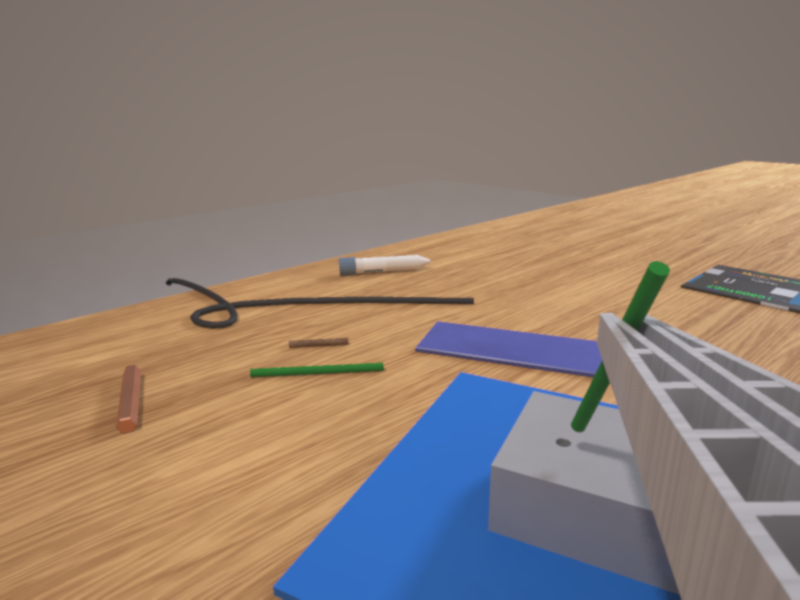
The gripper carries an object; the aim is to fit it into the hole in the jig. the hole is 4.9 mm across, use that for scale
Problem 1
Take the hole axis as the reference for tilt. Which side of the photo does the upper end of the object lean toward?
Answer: The right.
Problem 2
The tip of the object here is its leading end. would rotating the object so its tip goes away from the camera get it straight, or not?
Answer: no
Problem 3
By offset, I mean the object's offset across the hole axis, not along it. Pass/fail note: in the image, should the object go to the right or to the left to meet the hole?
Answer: To the left
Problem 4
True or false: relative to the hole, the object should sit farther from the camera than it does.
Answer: True
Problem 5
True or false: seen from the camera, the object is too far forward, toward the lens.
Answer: True
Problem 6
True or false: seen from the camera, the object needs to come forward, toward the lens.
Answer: False
